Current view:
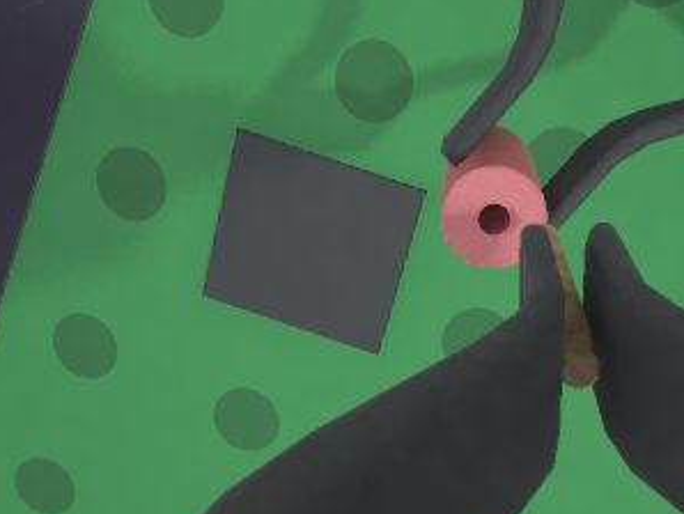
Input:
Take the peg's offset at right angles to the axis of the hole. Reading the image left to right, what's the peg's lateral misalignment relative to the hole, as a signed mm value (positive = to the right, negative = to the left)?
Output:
+7 mm
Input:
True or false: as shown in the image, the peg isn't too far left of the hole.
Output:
True
